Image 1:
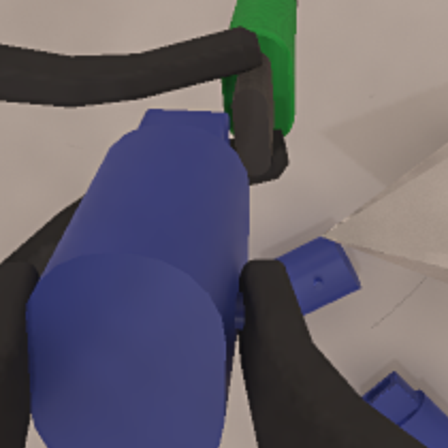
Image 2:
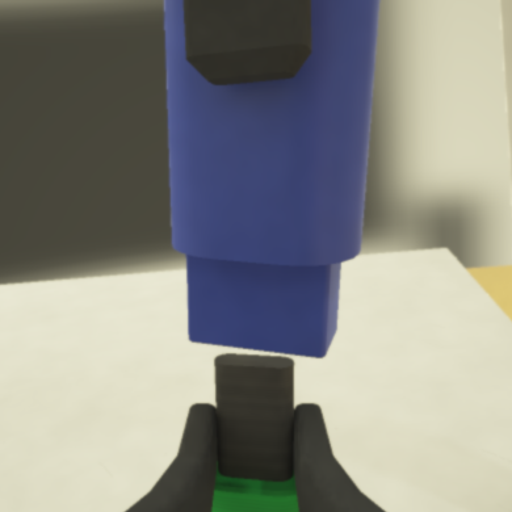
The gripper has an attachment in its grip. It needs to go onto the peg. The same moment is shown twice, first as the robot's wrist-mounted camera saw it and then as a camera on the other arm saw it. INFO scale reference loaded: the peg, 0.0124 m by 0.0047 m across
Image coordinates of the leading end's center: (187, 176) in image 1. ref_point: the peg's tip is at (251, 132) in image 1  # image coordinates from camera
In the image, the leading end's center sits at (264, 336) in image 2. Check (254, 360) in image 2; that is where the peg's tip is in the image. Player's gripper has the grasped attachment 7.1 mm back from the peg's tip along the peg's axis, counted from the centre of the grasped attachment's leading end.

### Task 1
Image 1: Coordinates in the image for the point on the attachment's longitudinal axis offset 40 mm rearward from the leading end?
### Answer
(131, 352)
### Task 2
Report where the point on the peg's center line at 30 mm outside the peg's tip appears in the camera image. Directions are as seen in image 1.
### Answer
(238, 226)
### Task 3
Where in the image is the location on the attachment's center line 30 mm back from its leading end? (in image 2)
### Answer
(269, 102)
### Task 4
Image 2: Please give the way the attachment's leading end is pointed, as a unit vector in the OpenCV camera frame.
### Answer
[-0.01, 0.94, 0.34]
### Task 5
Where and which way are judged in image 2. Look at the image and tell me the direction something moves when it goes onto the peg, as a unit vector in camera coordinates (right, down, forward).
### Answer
[0.01, 0.95, 0.32]
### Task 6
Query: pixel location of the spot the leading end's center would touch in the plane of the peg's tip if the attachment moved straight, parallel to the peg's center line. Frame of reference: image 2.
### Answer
(264, 384)
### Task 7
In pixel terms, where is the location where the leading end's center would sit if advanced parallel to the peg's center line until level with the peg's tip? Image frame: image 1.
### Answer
(192, 157)
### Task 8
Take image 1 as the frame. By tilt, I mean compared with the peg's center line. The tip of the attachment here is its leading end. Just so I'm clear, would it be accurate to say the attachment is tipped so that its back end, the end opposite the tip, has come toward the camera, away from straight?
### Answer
No
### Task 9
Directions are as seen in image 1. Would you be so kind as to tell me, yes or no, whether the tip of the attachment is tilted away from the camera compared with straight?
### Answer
No
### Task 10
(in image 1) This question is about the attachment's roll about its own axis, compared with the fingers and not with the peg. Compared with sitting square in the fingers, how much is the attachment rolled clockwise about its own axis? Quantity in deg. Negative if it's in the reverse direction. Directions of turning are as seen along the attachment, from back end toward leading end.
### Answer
-1
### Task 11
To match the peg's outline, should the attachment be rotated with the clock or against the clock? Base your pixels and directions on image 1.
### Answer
against
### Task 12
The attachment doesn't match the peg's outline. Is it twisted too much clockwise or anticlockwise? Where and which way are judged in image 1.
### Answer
clockwise
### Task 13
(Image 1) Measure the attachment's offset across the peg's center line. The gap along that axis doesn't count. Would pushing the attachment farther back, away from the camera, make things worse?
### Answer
Yes
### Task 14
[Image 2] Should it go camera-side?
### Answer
No.
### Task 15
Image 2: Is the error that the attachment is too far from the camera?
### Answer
No
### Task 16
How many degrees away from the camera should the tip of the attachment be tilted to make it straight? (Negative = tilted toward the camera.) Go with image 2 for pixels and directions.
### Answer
-2°
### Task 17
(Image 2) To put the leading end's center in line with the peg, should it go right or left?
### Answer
left
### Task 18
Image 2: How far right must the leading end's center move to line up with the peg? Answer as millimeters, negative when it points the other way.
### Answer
-1.5
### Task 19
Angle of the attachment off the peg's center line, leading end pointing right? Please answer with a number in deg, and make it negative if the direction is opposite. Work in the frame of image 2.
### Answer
-2
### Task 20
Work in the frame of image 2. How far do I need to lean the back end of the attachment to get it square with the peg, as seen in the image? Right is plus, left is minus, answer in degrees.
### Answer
-2°
